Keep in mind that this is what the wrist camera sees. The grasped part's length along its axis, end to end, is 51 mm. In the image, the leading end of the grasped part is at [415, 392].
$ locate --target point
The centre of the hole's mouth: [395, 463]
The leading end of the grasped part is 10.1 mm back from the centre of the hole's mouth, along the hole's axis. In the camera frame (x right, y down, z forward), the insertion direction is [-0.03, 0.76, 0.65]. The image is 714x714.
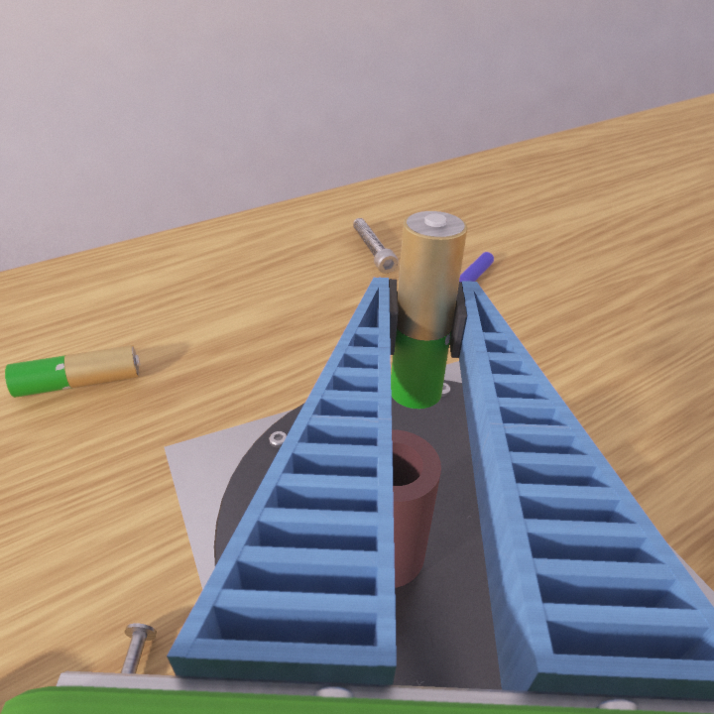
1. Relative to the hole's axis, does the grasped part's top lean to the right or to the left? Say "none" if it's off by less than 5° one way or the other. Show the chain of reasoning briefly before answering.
Tip at [415, 392]
50 mm back along its center line: [435, 223]
If it were straight, that would be at [436, 227]
The difference has a component of 1.5 px to the left
At about 4.54 px/mm, that's 1.5 / 4.54 = 0.3 mm
Its top leans asin(0.3 / 50) = 0° that way
=> none
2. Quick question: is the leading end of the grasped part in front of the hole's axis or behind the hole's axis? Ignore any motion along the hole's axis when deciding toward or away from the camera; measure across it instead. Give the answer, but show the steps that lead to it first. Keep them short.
Tip at [415, 392], hole at [395, 463]
Gap along the axis ≈ 10.1 mm
Pushed straight in, it lands at [412, 417]
Its miss has a component of 47.5 px away from the viewer
Scale that way ≈ 2.71 px/mm
Offset = 47.5 / 2.71 = 17.5 mm
=> behind
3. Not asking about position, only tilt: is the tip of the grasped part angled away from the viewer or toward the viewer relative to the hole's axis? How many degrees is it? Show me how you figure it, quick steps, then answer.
If it were straight, the grasped part would be seen about 47° from end-on
It's seen about 49° from end-on
Its top leans 49 - 47 = 2° away from the viewer, so its tip points toward the viewer
=> toward, 2°
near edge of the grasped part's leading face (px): [413, 409]
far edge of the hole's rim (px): [397, 442]
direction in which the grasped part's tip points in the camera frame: [-0.03, 0.78, 0.62]
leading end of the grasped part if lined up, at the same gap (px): [398, 437]
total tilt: 2°
